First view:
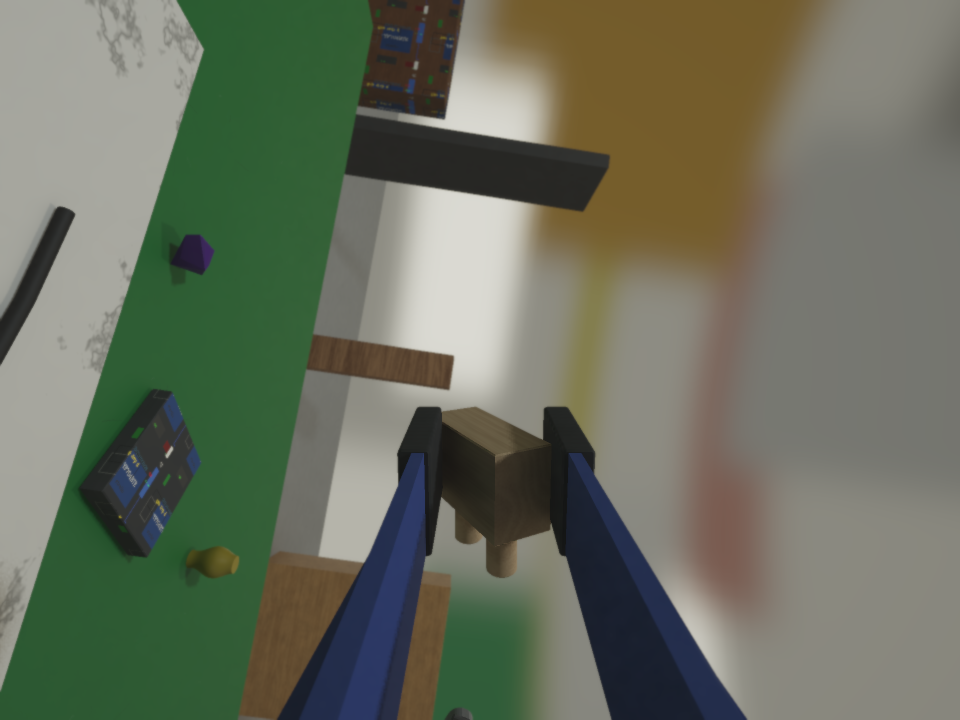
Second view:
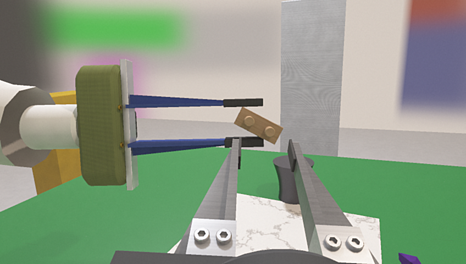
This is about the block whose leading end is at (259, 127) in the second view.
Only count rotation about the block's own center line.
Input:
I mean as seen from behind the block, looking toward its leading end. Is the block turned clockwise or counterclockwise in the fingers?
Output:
counterclockwise

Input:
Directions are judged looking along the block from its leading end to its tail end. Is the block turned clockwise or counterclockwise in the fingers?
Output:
clockwise

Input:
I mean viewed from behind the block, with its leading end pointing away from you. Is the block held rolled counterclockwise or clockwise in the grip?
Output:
counterclockwise

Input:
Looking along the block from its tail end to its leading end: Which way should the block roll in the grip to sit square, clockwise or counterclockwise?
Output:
clockwise
